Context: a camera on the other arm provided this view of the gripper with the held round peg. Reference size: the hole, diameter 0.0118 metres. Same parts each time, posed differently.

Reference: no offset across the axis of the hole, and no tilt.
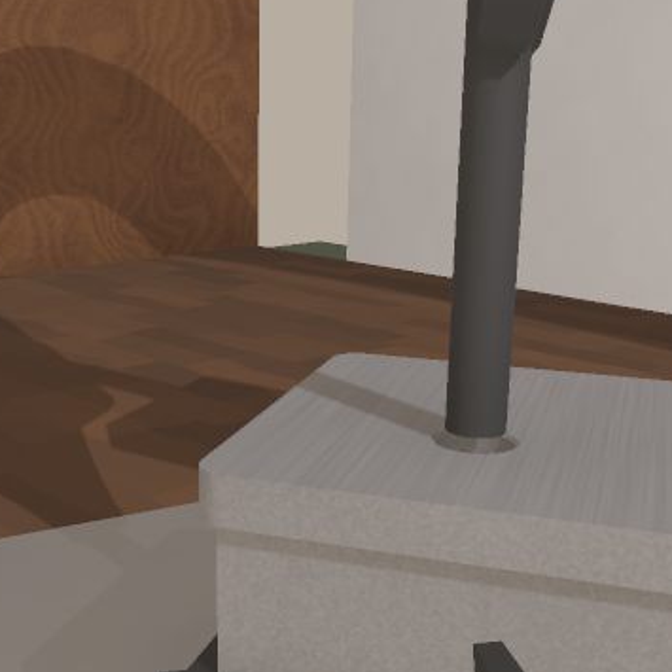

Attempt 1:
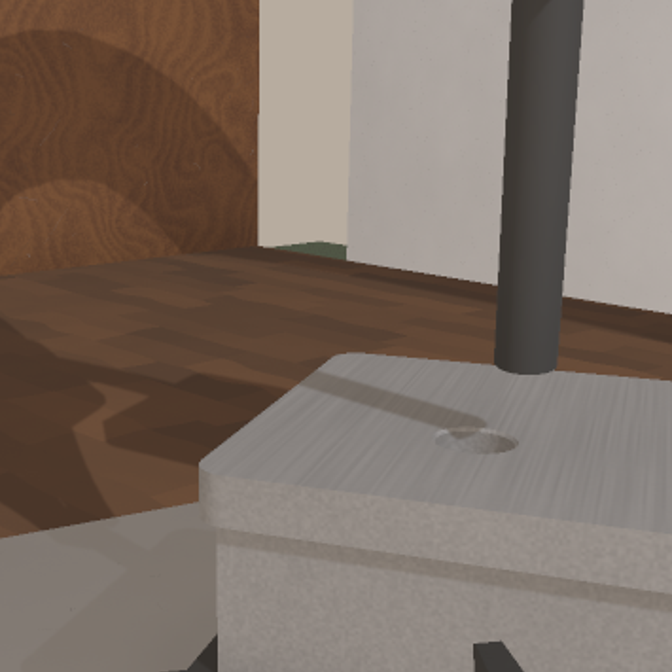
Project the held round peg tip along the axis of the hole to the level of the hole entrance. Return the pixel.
(519, 443)

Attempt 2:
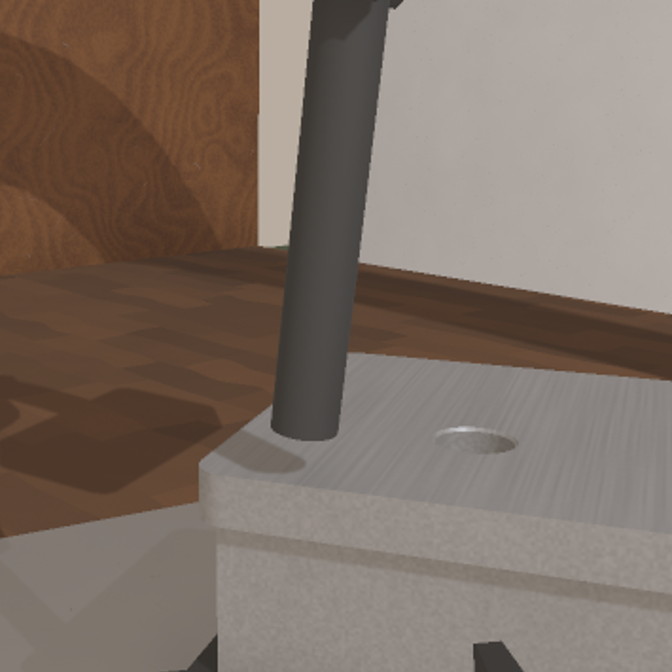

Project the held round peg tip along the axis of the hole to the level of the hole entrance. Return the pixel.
(303, 476)

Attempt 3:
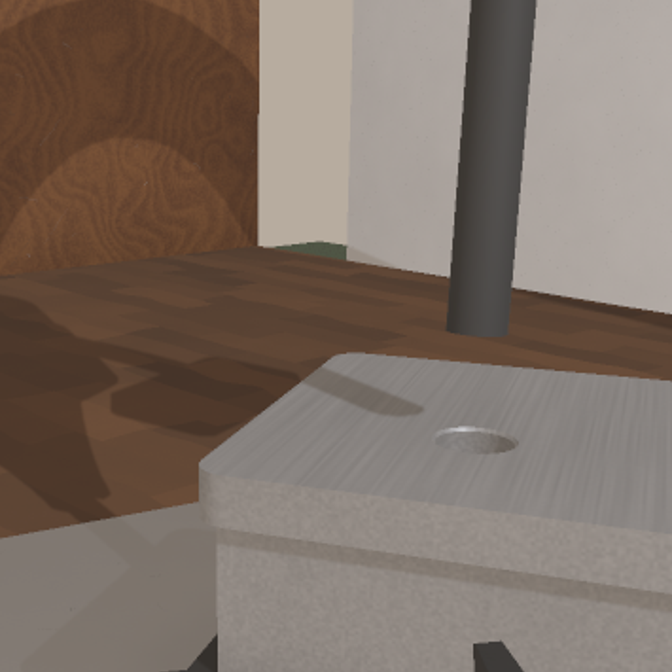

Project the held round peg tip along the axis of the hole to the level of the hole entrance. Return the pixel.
(470, 435)

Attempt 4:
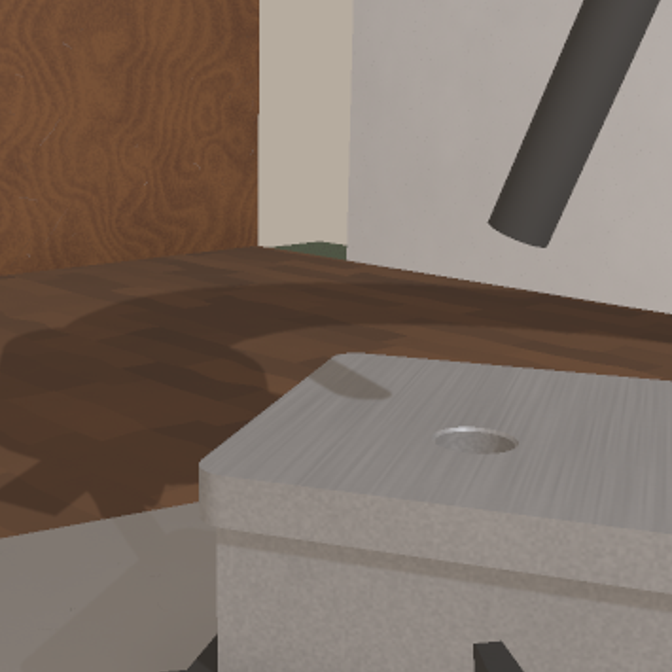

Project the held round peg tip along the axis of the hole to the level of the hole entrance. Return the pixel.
(503, 442)

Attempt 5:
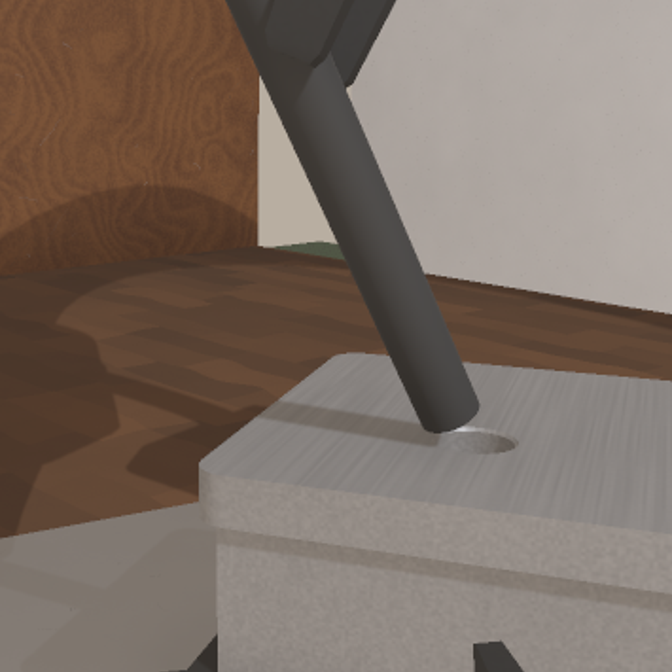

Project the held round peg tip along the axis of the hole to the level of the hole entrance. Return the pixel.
(448, 443)

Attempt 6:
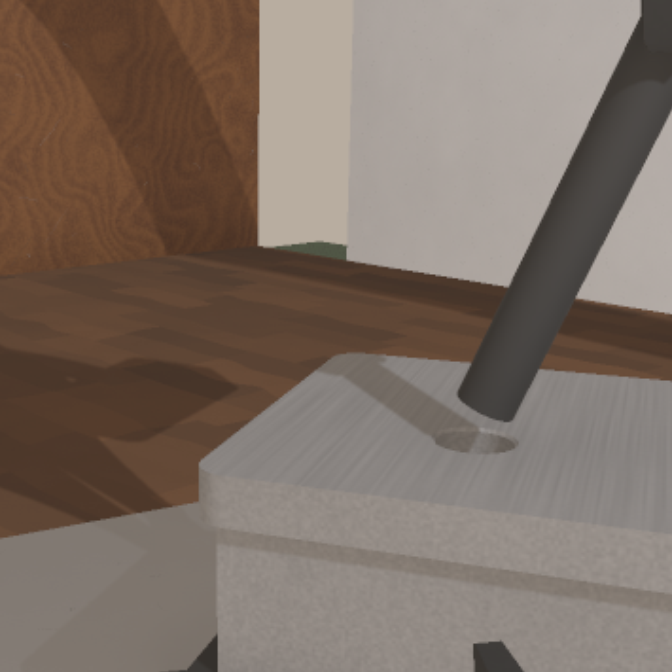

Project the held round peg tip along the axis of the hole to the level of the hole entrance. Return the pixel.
(482, 442)
